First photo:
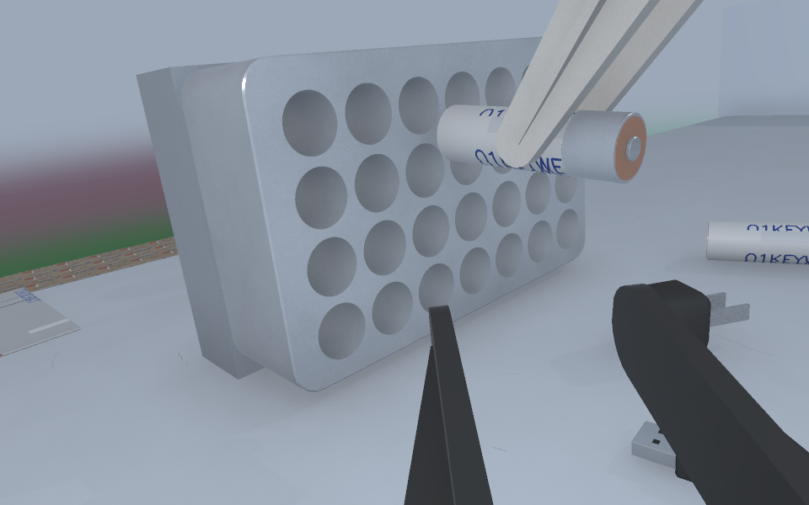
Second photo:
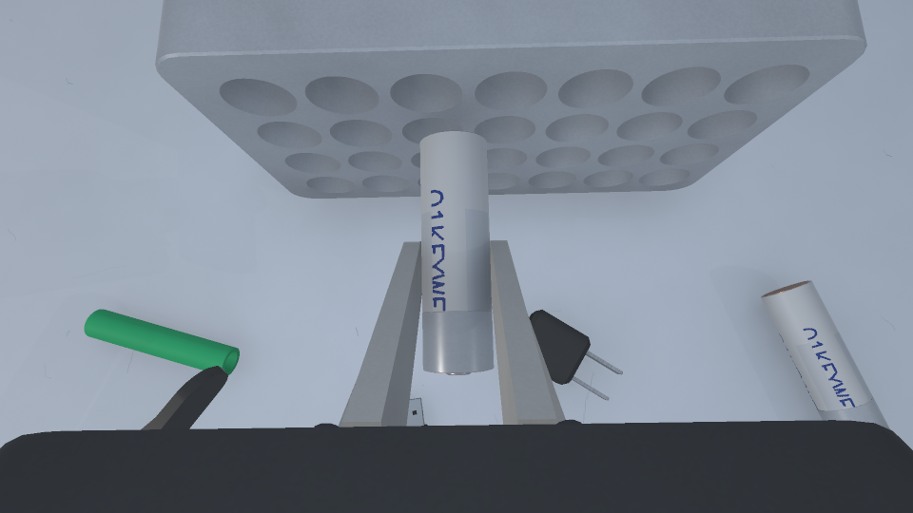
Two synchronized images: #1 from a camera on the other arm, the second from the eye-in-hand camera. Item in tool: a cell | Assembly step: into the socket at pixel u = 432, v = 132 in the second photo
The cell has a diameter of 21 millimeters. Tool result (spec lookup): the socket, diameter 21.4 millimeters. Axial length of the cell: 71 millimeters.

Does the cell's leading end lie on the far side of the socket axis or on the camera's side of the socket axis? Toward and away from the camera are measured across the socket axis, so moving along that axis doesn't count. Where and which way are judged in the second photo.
camera's side
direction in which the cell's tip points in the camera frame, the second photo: [-0.02, -0.99, 0.13]
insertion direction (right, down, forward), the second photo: [-0.02, -0.98, 0.20]
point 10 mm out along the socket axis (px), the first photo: [444, 171]
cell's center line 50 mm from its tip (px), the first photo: [571, 143]

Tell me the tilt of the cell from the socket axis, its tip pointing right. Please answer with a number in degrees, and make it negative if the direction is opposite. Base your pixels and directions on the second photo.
0

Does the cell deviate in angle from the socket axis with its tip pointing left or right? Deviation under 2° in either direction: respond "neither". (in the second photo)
neither
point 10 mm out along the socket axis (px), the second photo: [433, 159]
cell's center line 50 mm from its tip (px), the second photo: [456, 301]
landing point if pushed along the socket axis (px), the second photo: [452, 112]
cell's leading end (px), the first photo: [454, 132]
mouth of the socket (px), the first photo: [425, 170]

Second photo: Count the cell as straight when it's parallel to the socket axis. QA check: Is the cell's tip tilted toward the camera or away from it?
The tip is tilted 4° toward the camera.

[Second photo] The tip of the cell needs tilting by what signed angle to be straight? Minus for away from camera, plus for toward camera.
-4°
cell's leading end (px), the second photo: [453, 142]
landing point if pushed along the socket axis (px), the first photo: [435, 132]
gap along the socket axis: 10.3 mm

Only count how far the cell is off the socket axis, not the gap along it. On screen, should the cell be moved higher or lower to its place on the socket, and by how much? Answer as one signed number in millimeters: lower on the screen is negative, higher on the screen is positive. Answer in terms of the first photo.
-14.8 mm

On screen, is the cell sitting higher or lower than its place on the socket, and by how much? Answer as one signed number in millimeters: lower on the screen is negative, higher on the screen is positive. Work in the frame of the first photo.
+14.8 mm
